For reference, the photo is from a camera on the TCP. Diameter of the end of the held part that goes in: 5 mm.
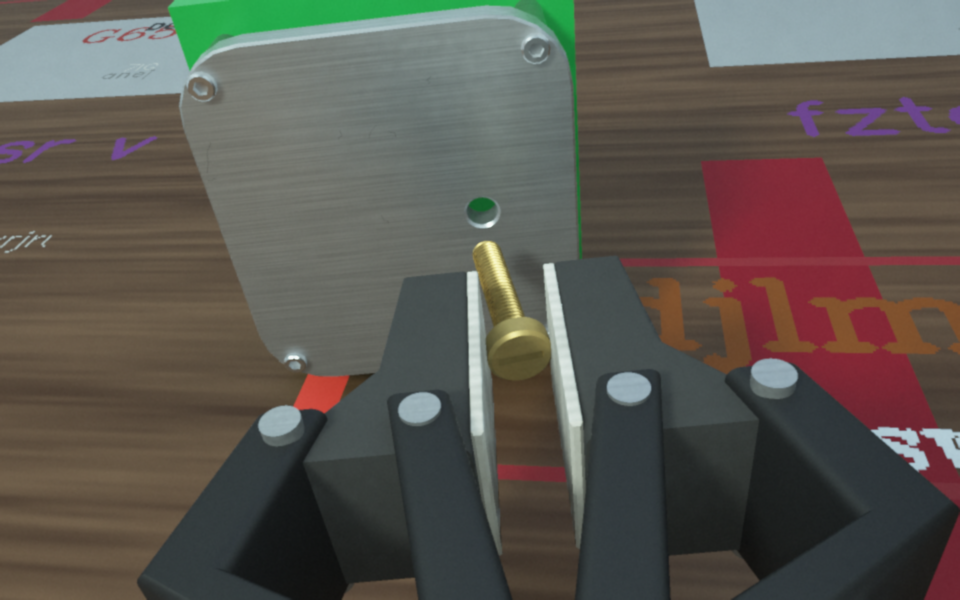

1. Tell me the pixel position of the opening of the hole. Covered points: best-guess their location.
(482, 212)

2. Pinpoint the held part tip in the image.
(486, 252)

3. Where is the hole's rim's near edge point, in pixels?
(481, 198)

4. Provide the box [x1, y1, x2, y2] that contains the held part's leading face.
[472, 240, 500, 264]

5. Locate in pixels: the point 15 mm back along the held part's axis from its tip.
(504, 307)

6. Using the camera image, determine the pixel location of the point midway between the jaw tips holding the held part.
(516, 328)

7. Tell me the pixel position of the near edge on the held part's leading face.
(485, 240)

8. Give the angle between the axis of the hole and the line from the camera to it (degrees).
31

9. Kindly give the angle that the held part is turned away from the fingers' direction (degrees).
9

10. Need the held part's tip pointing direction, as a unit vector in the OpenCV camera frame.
[-0.18, -0.61, 0.78]

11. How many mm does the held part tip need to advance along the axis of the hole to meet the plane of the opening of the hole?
7 mm

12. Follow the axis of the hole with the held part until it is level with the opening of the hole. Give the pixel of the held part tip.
(485, 229)

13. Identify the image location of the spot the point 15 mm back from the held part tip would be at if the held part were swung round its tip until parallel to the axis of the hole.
(489, 307)

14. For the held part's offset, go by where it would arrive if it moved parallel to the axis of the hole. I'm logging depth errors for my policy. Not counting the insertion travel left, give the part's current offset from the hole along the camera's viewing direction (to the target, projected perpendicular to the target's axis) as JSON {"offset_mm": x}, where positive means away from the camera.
{"offset_mm": 3}

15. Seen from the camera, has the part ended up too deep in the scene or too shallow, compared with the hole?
Too deep

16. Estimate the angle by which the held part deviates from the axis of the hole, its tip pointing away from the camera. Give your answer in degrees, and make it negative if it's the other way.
-1

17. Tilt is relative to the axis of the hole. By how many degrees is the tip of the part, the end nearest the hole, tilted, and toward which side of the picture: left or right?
9° to the left

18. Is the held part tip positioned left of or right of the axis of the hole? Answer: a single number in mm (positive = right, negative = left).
0
